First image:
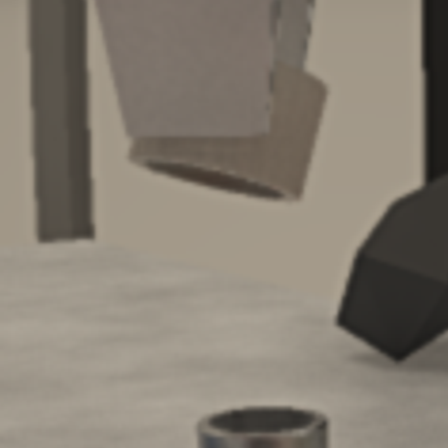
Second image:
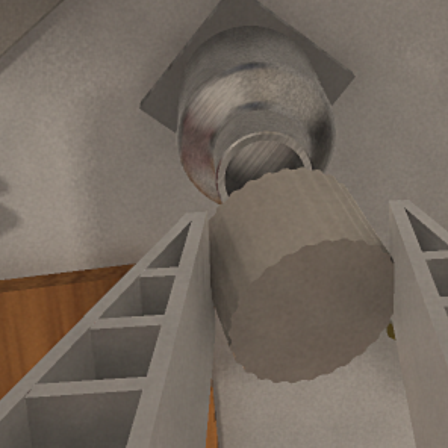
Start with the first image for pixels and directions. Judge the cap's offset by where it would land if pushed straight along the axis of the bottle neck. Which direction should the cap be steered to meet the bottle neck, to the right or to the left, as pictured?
It should be steered to the right.

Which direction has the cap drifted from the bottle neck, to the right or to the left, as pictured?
It has drifted to the left.

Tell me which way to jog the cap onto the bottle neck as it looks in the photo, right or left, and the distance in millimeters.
Right, 5 millimeters

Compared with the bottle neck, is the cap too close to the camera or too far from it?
Too far

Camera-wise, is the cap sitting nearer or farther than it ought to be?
farther

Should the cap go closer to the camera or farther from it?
Closer

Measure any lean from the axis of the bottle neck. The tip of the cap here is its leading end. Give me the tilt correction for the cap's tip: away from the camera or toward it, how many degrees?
Away from the camera, 10.1°

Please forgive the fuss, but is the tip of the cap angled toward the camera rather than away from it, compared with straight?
Yes

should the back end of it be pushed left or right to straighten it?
left

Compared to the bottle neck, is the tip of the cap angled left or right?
Left.

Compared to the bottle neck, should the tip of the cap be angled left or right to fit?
Right.
